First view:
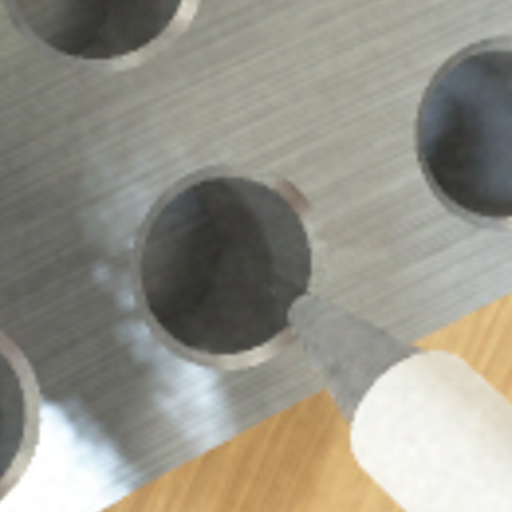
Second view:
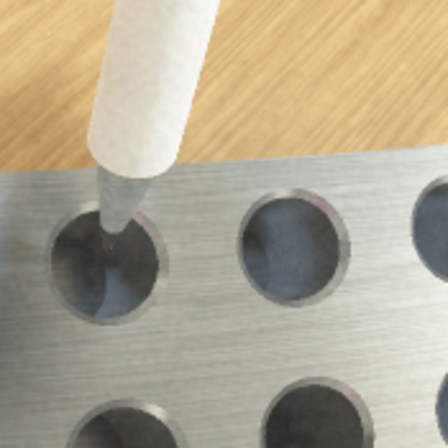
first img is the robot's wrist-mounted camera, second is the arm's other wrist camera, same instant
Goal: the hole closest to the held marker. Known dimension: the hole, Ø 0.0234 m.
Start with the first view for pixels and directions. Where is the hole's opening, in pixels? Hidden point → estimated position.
[231, 266]
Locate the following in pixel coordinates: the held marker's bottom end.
[271, 280]
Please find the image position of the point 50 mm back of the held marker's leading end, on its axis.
[494, 491]
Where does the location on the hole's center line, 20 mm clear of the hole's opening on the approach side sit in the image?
[279, 274]
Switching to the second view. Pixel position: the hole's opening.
[107, 262]
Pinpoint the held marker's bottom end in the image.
[106, 247]
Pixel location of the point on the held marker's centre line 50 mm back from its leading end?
[147, 82]
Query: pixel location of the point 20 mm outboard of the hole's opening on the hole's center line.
[134, 251]
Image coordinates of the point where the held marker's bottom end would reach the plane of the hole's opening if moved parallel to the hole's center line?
[96, 251]
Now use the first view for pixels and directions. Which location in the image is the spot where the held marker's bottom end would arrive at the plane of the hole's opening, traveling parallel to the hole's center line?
[252, 276]
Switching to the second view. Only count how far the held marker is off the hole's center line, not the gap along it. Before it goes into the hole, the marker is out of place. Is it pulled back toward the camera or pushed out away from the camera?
Pulled back
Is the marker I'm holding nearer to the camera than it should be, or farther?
It's nearer than it should be.
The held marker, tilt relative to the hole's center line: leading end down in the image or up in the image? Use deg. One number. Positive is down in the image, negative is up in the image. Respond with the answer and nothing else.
28
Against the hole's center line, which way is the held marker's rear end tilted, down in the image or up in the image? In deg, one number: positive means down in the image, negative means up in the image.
-28
